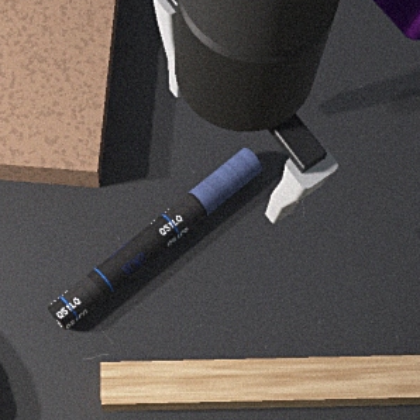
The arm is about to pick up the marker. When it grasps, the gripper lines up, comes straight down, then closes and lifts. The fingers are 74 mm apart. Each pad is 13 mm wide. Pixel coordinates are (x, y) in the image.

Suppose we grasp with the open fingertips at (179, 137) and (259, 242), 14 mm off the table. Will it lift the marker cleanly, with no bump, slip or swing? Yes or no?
No
